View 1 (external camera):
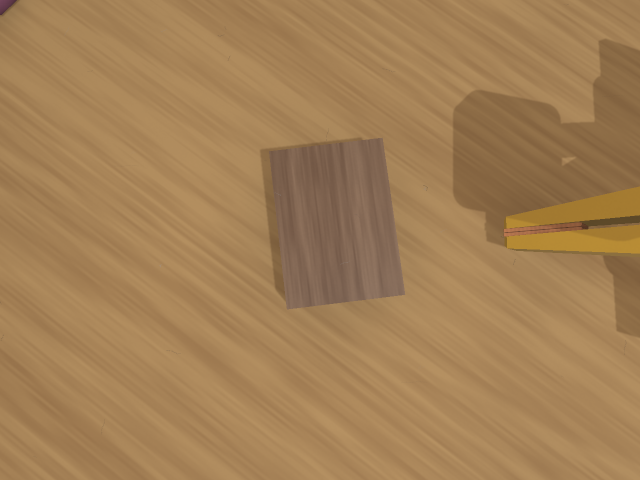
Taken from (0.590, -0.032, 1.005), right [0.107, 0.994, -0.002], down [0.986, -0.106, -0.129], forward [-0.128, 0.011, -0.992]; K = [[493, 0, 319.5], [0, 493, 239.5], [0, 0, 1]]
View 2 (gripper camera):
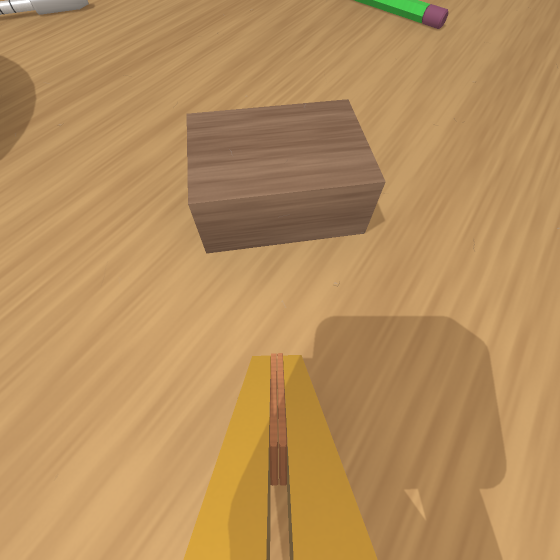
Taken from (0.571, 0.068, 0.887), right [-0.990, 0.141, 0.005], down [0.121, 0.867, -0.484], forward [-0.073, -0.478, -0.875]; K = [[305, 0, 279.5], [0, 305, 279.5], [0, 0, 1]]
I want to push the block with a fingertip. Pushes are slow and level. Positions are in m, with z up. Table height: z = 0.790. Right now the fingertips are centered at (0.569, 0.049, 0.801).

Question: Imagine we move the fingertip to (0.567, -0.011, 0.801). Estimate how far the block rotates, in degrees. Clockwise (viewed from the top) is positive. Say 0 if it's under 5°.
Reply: 11

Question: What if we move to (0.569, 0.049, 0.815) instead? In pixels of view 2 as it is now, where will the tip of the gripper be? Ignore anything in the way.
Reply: (276, 355)

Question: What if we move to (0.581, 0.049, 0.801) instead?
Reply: (232, 375)

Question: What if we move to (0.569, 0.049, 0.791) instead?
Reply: (277, 376)

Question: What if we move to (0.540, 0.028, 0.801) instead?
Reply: (360, 291)

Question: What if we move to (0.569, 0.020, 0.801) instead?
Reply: (264, 280)

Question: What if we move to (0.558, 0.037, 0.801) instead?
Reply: (307, 322)
